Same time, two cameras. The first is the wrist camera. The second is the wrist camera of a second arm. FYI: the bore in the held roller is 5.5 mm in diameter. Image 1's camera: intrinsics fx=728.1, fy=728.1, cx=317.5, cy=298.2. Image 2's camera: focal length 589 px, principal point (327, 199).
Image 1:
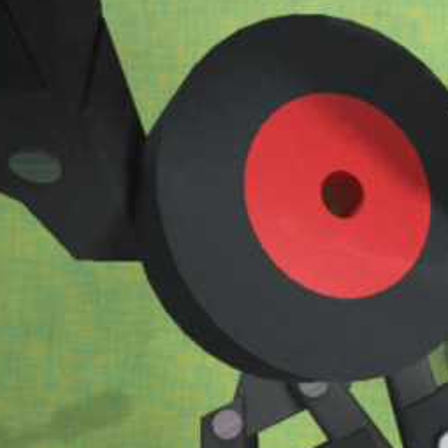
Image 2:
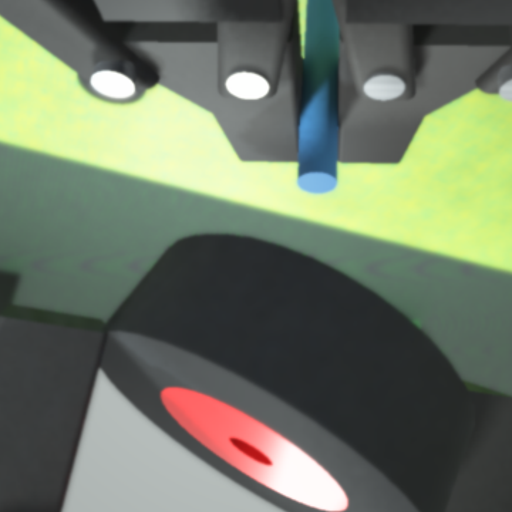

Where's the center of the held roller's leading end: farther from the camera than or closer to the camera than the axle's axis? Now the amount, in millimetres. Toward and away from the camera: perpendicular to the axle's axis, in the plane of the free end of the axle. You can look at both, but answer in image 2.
Farther, 6.1 mm
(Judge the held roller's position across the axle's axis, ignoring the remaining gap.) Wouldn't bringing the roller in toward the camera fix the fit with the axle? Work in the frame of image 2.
Yes
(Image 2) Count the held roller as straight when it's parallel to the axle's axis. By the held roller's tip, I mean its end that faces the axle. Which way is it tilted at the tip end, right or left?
right
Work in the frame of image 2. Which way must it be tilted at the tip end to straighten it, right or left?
left
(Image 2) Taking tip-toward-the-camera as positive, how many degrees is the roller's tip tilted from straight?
-9 degrees
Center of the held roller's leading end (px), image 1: (294, 219)
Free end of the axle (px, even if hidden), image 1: (317, 278)
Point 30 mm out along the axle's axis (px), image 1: (307, 253)
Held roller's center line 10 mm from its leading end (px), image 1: (329, 201)
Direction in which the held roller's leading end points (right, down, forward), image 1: [-0.43, 0.11, 0.90]
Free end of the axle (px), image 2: (317, 183)
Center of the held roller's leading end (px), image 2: (309, 348)
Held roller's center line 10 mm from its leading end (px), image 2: (266, 423)
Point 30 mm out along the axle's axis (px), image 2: (309, 433)
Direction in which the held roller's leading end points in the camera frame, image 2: [0.45, -0.68, 0.58]
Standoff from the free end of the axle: 19.5 mm
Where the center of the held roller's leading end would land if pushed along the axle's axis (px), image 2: (313, 207)
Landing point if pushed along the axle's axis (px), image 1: (302, 241)
